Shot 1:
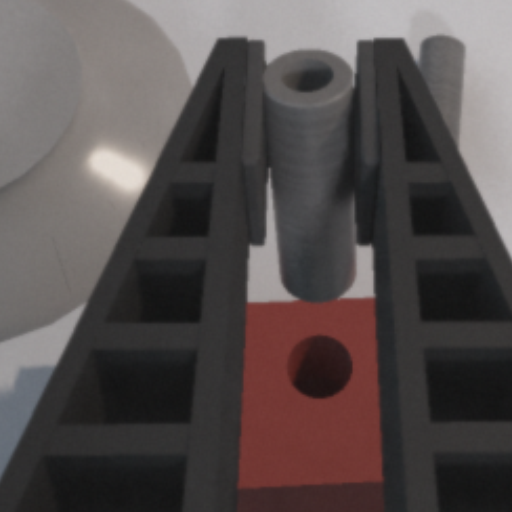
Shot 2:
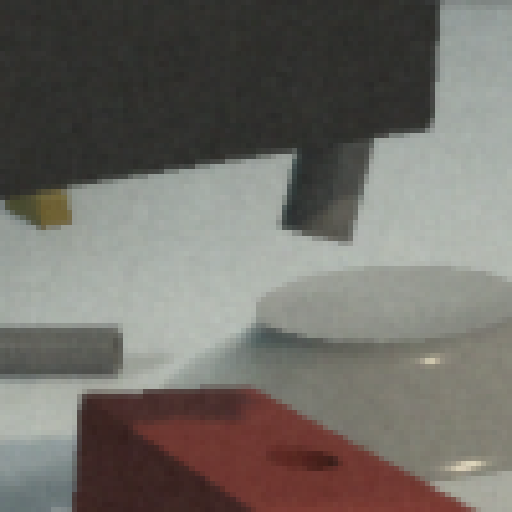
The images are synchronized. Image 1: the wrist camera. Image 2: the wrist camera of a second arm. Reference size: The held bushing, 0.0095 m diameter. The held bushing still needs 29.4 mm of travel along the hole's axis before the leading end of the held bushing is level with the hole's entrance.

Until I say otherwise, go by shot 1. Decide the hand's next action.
Tilt the held bushing's rear end 9° closer to the camera, pivoting on its tip. Move the held bushing 1 mm farther from the camera. Then slide it straight in.
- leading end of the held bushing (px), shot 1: x=318, y=271
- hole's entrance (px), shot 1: x=319, y=366
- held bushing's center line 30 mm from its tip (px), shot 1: x=307, y=81
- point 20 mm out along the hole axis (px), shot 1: x=319, y=299
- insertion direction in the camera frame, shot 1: [0.00, 0.70, 0.72]
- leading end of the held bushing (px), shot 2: x=315, y=234
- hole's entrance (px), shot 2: x=303, y=458
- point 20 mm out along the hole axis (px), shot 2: x=317, y=307
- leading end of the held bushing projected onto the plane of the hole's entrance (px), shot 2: x=294, y=459
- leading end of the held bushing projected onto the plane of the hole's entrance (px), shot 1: x=318, y=374
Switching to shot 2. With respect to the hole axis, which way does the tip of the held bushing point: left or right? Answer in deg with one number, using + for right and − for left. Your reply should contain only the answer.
-7
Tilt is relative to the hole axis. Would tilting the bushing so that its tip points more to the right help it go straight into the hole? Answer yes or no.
yes
